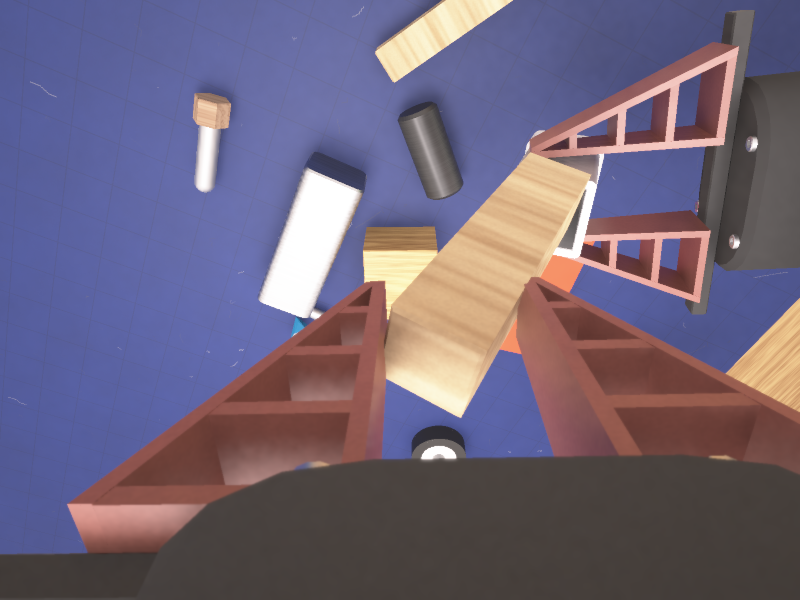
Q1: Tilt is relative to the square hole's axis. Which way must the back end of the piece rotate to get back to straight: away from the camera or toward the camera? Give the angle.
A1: Toward the camera, 8°
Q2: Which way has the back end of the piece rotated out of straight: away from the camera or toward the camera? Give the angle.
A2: Away from the camera, 8°
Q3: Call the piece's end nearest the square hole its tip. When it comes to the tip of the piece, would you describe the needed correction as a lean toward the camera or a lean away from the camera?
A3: Away
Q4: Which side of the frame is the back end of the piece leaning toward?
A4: Left
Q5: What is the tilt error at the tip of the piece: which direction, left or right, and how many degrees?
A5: Right, 7°
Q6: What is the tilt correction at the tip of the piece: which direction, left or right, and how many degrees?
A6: Left, 7°
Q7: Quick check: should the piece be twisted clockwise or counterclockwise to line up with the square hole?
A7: counterclockwise
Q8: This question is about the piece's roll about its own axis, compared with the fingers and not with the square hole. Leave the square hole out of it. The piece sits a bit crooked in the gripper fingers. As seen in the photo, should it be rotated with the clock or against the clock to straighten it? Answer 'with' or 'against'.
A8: against
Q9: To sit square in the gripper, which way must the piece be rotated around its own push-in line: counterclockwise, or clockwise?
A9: It must be rotated counterclockwise, by 13 degrees.
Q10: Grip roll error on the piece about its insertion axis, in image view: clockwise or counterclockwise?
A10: clockwise
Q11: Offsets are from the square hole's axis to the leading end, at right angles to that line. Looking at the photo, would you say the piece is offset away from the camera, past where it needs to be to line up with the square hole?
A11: No
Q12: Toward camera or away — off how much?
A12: 13 mm toward the camera.
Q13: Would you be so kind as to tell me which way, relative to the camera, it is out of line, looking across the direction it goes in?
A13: Toward the camera
